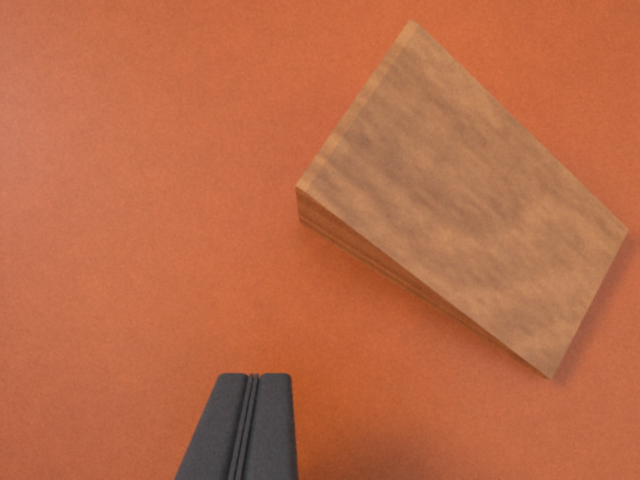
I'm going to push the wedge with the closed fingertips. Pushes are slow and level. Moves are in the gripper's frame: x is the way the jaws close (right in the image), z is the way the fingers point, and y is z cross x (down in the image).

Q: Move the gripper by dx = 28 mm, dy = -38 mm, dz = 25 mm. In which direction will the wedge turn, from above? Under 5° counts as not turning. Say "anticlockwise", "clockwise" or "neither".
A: clockwise

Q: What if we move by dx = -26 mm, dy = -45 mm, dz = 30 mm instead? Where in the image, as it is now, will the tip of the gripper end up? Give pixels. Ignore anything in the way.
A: [138, 147]

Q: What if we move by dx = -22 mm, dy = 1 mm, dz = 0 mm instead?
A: [138, 429]
